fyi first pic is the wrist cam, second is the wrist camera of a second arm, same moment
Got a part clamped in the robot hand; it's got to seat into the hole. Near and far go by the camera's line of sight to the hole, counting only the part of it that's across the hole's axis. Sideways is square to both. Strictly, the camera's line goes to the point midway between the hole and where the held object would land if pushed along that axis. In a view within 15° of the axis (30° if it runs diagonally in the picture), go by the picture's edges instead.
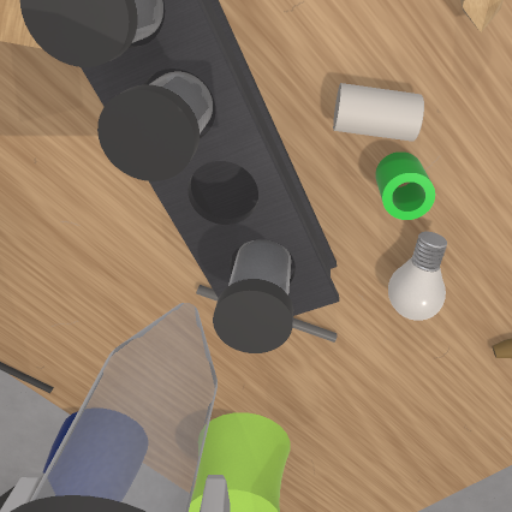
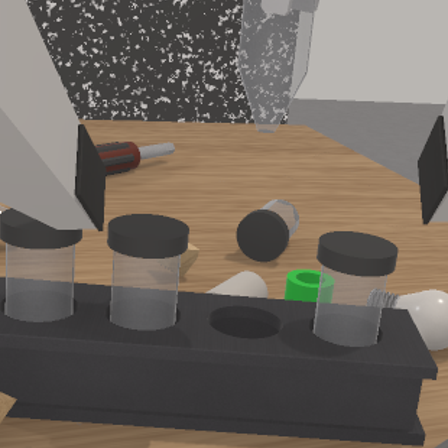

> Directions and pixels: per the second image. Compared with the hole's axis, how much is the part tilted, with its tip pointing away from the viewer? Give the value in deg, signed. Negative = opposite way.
0
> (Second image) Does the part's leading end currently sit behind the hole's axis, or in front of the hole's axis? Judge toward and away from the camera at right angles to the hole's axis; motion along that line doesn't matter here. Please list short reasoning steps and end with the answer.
The second image: tip at (265, 131), hole at (245, 321)
The first image: tip at (186, 312), hole at (223, 193)
Let g be the gap along the axis, d the offset away from the second image's camera, and s the offset to the right in the second image
s ≈ 0.0 mm
In the second image it looks 58.5 mm out along the axis: 0.91 g + 0.42 d = 58.5
In the first image it looks 27.5 mm out along the axis: 0.47 g - 0.59 d + 0.65 s = 27.5
Solving: g = 62.7 mm, d = 3.4 mm
Final answer: behind
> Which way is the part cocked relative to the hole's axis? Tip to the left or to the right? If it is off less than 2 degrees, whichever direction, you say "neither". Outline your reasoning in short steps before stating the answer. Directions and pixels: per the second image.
Tip at (265, 131)
30 mm back along its center line: (276, 32)
If it were straight, that would be at (276, 32)
The difference has a component of 0.2 px to the left
At about 3.37 px/mm, that's 0.2 / 3.37 = 0.1 mm
Its rear end leans asin(0.1 / 30) = 0° that way
Final answer: neither
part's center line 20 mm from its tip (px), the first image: (159, 384)
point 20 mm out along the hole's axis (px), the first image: (211, 221)
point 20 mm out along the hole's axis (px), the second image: (251, 264)
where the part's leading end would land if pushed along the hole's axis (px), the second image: (245, 317)
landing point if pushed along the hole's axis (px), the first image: (232, 191)
